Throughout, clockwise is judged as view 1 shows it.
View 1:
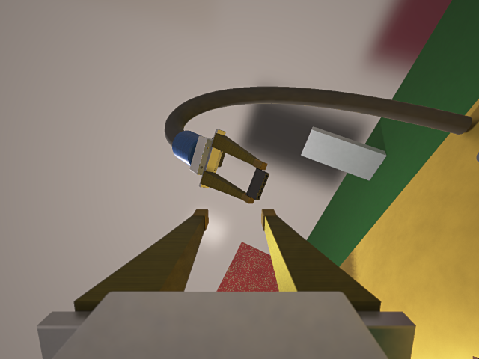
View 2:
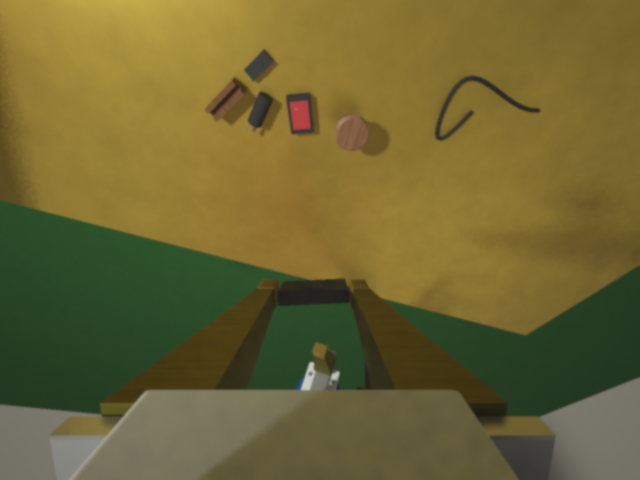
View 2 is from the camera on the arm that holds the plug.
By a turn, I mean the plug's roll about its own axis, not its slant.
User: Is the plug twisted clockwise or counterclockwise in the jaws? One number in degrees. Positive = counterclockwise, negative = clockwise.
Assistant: -3
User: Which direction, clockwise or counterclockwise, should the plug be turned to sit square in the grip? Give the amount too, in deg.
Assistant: Counterclockwise, 3 deg
